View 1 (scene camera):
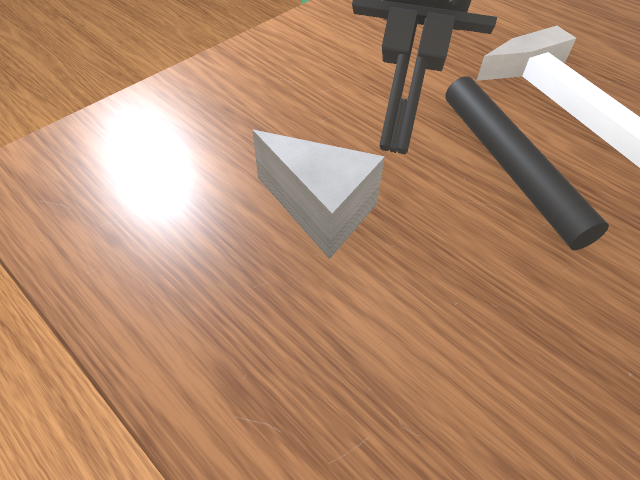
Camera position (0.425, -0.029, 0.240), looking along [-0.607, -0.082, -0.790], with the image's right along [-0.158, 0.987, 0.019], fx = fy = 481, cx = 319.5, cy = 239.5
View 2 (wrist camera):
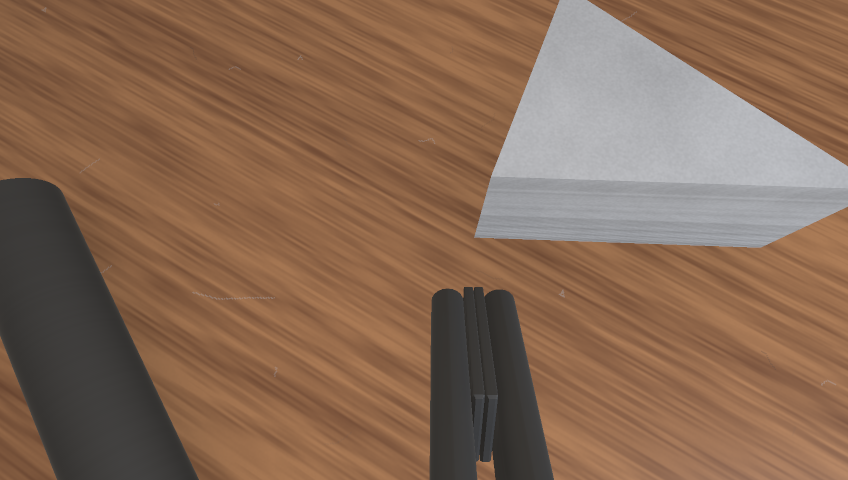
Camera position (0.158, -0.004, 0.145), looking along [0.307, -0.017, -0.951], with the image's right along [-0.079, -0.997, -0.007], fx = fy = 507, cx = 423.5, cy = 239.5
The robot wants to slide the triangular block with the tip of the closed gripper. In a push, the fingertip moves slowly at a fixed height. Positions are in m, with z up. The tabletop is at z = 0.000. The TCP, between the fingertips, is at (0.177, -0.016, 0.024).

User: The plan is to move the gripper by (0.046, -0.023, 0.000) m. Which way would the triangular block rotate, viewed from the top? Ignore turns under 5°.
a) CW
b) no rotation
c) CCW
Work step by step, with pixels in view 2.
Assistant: The push goes from (471, 316) to (536, 136).
In view 2, it goes mostly up.
The center of mass is at (609, 154). Projected to the push's height, it's at (613, 149).
The push's line passes left of the center of mass.
Pushing up, left of the center of mass, turns it clockwise.
Answer: a

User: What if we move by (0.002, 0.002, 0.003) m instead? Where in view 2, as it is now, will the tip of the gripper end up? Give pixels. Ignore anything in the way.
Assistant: (464, 307)
